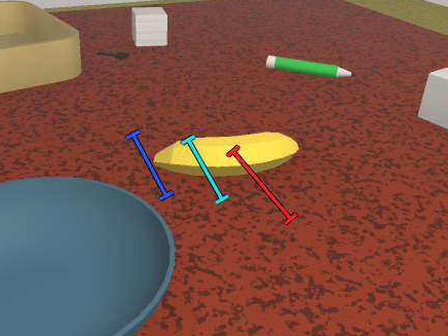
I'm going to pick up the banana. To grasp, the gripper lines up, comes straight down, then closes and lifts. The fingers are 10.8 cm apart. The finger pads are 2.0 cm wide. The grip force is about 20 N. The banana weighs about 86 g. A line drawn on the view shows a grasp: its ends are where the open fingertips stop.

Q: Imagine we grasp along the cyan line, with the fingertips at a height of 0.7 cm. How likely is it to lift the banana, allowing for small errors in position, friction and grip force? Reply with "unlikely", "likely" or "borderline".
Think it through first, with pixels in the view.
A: Open fingertips: [188, 139] and [221, 199]
Way in: clear.
The fingers overlap it by 2.4 cm from their tips.
Width at the pads: 3.9 cm
Once gripped, the pads press on it about 5° from head-on.
Weight: about 86 g
Center of mass: [233, 154], 3.2 cm horizontally from the middle of where it's gripped
The pads can hold that.
Answer: likely
